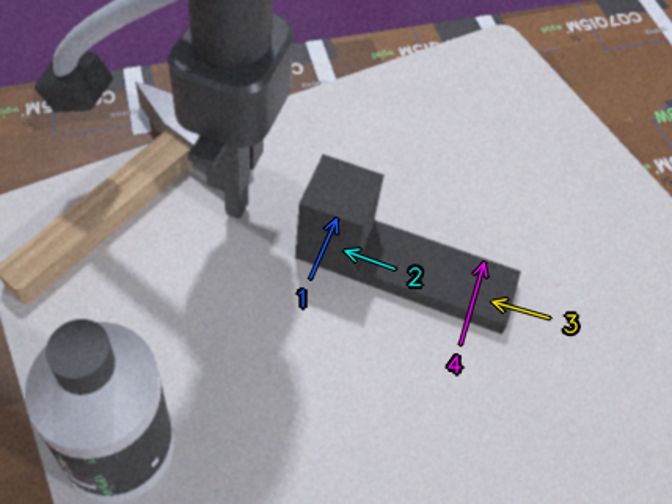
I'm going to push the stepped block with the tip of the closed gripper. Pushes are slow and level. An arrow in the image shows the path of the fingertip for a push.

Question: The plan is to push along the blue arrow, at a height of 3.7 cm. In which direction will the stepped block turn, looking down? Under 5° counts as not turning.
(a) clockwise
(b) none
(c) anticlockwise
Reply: a
